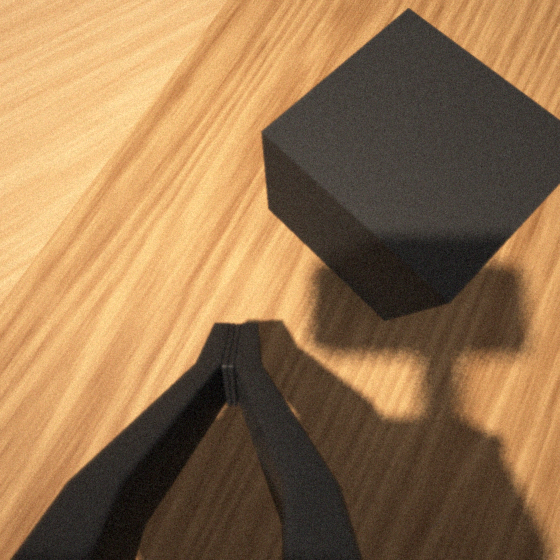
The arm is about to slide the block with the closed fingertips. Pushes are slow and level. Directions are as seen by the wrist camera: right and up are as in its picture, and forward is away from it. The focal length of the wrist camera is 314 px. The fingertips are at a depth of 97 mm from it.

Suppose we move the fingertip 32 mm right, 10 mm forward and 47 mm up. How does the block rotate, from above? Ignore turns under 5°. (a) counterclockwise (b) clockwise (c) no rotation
b

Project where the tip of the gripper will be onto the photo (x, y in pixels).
(335, 198)

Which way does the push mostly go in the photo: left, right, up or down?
up

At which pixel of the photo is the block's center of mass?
(395, 184)

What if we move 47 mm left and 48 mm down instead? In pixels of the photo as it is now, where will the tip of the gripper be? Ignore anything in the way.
(84, 499)
